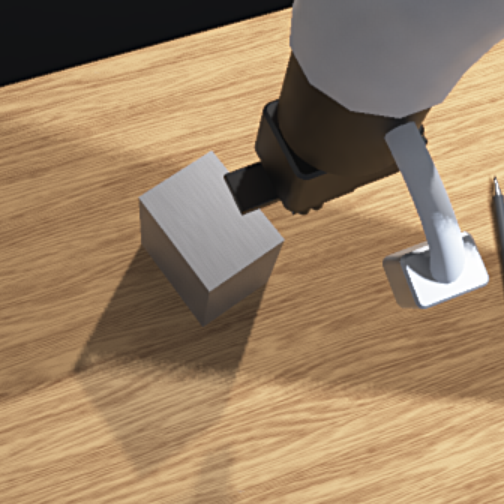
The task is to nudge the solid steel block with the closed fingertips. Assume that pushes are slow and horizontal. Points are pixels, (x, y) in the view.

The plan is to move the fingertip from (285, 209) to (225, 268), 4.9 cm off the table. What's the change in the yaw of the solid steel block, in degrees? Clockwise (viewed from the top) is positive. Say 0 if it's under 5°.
45
